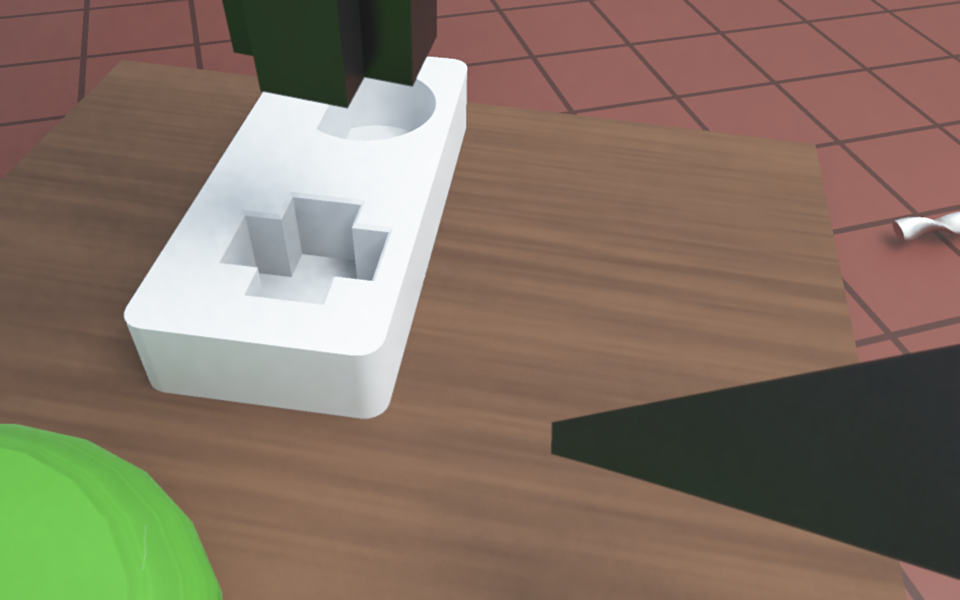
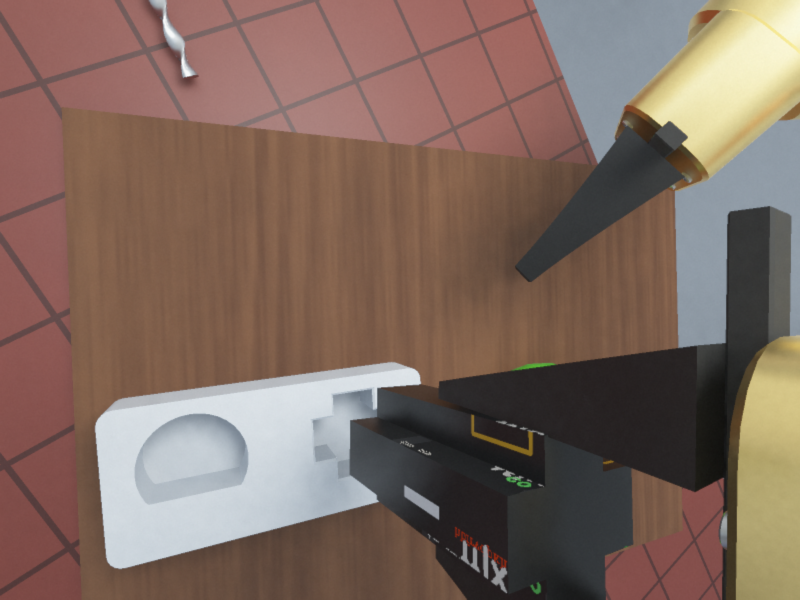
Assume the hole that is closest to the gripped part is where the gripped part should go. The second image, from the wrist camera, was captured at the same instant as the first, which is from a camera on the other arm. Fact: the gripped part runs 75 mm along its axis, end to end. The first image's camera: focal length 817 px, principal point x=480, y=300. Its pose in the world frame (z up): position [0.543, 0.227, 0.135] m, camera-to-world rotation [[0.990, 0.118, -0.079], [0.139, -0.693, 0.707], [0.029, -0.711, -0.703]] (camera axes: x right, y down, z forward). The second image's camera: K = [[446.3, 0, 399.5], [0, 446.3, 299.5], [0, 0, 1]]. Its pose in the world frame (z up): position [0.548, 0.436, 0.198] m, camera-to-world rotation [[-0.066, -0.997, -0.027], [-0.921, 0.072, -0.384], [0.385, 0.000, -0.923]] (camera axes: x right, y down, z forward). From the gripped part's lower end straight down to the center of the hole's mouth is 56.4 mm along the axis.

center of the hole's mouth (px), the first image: x=305, y=244
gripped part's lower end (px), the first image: x=337, y=44
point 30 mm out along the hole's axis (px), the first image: x=289, y=145
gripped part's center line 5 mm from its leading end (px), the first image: x=335, y=22
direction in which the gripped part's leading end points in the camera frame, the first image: [-0.04, 0.61, 0.79]
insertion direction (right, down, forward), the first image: [-0.03, 0.71, 0.70]
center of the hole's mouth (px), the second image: x=356, y=433
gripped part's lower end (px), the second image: x=399, y=439
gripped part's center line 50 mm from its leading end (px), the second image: x=495, y=485
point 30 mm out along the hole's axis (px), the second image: x=377, y=454
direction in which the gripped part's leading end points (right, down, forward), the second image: [-0.49, 0.04, 0.87]
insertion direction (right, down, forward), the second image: [-0.38, 0.00, 0.92]
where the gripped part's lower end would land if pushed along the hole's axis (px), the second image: x=353, y=405
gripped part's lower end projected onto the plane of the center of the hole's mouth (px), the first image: x=357, y=249
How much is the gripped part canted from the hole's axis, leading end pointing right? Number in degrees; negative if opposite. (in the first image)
0.7
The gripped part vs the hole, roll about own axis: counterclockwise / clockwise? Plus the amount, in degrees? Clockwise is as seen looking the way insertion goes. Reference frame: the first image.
clockwise, 5.4°
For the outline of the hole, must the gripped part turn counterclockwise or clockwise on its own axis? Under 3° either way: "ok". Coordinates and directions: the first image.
counterclockwise
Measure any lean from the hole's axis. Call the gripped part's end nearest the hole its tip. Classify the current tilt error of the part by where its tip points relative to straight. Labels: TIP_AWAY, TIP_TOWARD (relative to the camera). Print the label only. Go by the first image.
TIP_AWAY
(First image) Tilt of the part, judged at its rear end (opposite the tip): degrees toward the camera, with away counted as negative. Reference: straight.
7.3°
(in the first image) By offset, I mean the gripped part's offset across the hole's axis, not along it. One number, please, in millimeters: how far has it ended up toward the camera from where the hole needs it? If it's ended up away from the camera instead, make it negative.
+4.4 mm
